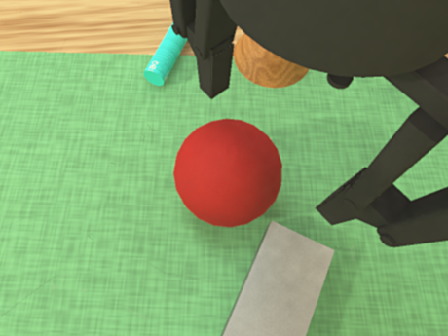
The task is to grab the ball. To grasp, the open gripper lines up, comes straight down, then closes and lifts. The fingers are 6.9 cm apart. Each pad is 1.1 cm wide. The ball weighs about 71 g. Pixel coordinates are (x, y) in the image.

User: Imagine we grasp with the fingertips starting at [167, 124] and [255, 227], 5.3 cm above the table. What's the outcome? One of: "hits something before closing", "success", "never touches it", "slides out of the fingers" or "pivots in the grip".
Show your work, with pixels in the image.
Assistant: Way in: clear.
The fingers overlap it by 0.7 cm from their tips.
They meet a corner or a slope.
That's too steep for friction to hold.
Answer: slides out of the fingers
